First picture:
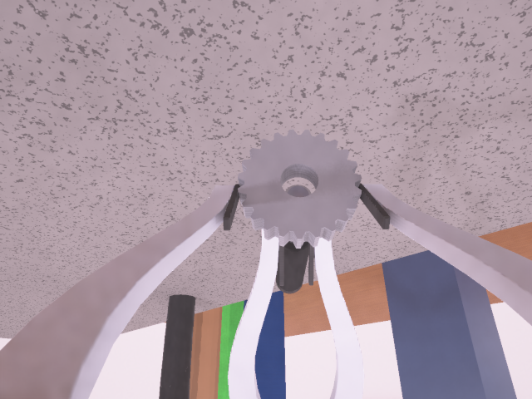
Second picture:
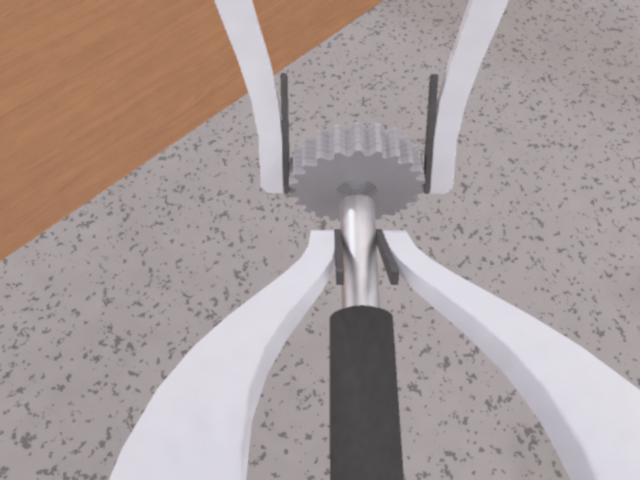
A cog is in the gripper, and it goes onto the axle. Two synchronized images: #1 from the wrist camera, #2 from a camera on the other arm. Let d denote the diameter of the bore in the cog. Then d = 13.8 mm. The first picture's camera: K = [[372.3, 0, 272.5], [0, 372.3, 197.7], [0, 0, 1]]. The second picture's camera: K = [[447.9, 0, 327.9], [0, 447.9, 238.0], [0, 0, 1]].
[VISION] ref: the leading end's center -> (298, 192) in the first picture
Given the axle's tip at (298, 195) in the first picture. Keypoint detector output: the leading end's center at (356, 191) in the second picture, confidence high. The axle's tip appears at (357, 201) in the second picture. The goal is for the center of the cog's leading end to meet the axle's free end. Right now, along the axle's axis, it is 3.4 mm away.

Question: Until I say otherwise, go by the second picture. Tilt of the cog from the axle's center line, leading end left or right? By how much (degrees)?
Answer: 0 deg
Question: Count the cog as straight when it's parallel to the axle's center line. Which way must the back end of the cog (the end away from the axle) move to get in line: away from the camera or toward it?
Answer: Away from the camera
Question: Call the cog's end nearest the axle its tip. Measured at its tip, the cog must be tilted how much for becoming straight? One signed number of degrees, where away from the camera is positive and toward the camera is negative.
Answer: -2°
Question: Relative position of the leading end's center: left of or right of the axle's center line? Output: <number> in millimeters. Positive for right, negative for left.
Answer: 0
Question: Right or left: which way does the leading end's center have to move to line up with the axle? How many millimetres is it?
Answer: 0 mm
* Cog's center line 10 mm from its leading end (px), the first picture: (299, 180)
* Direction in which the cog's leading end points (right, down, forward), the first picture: [0.02, 0.44, 0.90]
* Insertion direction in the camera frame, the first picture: [0.01, 0.47, 0.88]
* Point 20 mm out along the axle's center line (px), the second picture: (355, 152)
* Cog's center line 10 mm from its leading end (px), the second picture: (355, 166)
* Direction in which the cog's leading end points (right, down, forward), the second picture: [0.01, 0.90, -0.43]
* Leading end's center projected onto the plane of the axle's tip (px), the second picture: (356, 199)
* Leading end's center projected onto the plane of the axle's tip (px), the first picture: (297, 197)
